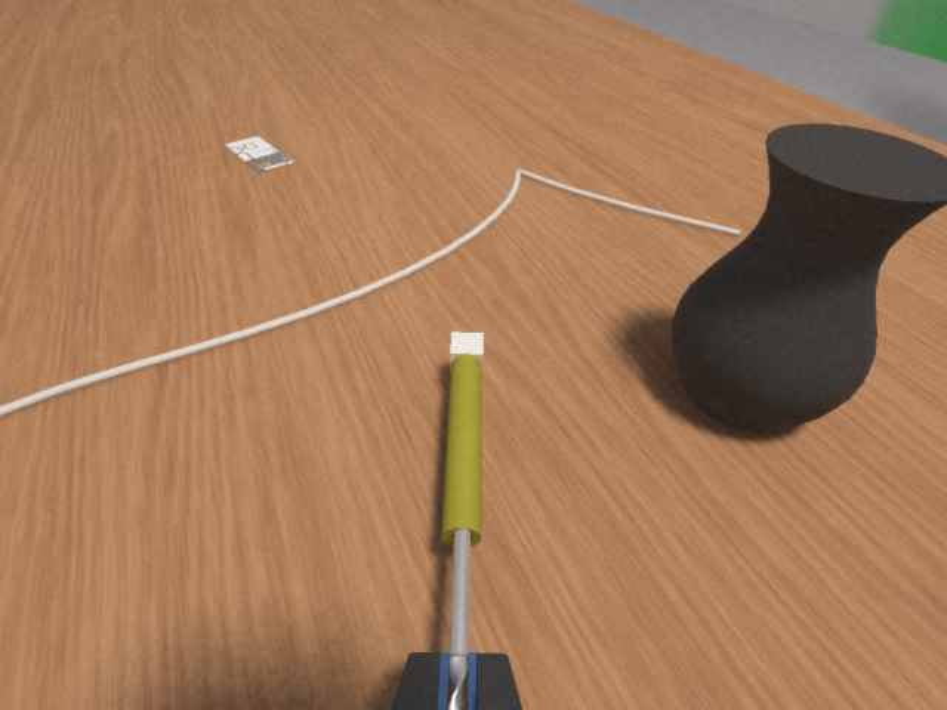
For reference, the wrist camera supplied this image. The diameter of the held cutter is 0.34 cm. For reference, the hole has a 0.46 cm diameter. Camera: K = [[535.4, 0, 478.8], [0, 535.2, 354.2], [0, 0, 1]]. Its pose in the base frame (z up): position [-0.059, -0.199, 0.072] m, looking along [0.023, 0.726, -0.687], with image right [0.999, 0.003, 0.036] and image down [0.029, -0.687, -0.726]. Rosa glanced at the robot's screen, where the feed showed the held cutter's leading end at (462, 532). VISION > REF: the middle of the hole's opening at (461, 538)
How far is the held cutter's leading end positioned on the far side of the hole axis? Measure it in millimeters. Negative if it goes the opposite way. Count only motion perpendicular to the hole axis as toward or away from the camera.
-5

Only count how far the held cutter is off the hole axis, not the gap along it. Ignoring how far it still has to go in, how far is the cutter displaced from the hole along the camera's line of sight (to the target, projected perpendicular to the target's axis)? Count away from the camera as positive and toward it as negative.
-5 mm

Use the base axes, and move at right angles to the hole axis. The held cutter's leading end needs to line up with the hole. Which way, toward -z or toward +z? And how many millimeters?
-z, 5 mm

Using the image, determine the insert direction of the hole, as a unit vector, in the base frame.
[0.00, 1.00, 0.00]

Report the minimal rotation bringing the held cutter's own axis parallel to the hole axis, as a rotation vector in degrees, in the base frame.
[6, 0, 0]

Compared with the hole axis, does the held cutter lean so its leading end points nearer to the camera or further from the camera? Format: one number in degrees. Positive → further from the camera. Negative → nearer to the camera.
5.6

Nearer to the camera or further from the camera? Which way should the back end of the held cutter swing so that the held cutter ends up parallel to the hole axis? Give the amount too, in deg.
Further, 5.6 degrees

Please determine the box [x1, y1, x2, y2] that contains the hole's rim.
[450, 532, 471, 543]

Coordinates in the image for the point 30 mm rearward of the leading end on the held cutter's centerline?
(457, 690)

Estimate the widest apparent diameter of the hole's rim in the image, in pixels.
21 px

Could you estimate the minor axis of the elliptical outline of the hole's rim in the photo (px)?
10 px

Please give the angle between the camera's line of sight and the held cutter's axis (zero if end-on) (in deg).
56.1 degrees

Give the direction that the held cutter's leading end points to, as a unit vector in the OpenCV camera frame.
[0.00, -0.61, 0.79]

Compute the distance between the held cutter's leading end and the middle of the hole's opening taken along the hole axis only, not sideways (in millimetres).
1 mm

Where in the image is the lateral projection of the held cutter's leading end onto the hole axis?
(461, 543)

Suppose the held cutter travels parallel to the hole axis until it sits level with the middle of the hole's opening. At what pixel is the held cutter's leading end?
(462, 527)
